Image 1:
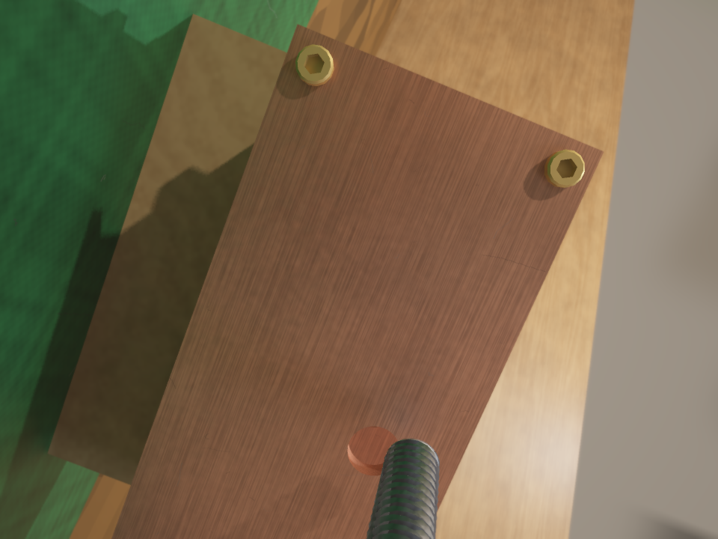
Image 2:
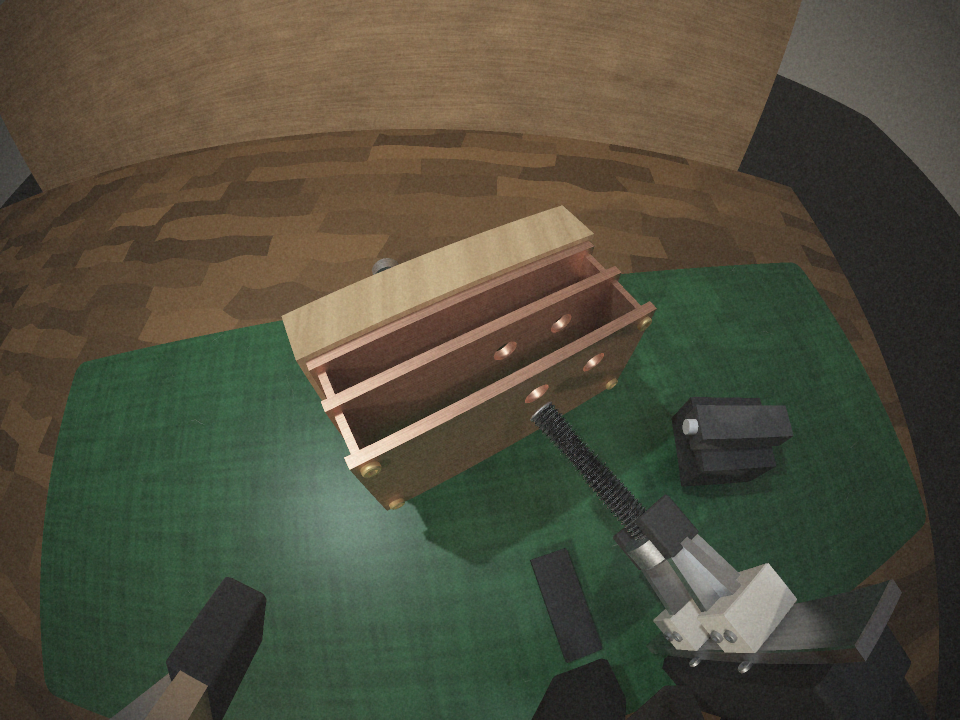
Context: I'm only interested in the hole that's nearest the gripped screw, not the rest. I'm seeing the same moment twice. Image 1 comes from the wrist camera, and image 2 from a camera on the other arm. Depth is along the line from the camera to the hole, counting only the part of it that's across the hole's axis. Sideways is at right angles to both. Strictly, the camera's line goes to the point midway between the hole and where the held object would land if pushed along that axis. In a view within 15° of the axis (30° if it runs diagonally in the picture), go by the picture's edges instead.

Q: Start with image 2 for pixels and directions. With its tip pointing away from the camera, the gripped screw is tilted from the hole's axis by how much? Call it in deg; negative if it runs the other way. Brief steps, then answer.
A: If it were straight, the gripped screw would be seen about 73° from end-on
It's seen about 82° from end-on
Its tail end leans 82 - 73 = 9° farther from the camera, so its tip points closer to the camera
Final answer: -9
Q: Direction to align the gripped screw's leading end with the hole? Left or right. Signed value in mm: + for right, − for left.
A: 2.3
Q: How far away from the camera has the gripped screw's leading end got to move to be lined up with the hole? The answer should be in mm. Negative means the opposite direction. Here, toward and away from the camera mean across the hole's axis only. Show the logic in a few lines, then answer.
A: Image 2: tip at (540, 410), hole at (536, 394)
Image 1: tip at (412, 460), hole at (373, 451)
Let g be the gap along the axis, d the offset away from image 2's camera, and s the offset to the right in image 2
s ≈ -2.3 mm
In image 2 it looks 5.1 mm out along the axis: 0.95 g + 0.32 d = 5.1
In image 1 it looks 6.9 mm across the axis (right is positive): -1.0 d - 0.01 s = 6.9
Solving: g = 7.7 mm, d = -6.9 mm
Final answer: 6.9
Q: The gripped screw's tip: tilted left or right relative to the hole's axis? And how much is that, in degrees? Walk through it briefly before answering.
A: Tip at (540, 410)
30 mm back along its center line: (598, 476)
If it were straight, that would be at (591, 482)
The difference has a component of 8.7 px right
At about 3.09 px/mm, that's 8.7 / 3.09 = 2.8 mm
Its tail end leans asin(2.8 / 30) = 5° that way, so its tip points left
Final answer: 5° left
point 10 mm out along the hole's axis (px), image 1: (374, 479)
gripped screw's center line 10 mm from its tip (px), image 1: (407, 497)
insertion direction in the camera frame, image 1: [0.02, -0.14, 0.99]
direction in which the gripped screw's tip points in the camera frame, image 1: [0.18, -0.23, 0.96]
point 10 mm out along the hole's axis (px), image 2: (552, 415)
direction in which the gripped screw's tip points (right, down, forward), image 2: [-0.62, -0.71, 0.32]
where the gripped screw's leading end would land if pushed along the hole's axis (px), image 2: (527, 392)
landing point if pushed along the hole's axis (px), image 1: (409, 440)
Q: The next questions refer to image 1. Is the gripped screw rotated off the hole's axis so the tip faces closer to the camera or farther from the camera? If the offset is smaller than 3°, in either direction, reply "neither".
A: closer
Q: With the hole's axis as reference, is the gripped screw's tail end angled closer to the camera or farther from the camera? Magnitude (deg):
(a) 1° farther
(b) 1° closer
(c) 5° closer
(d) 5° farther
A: d
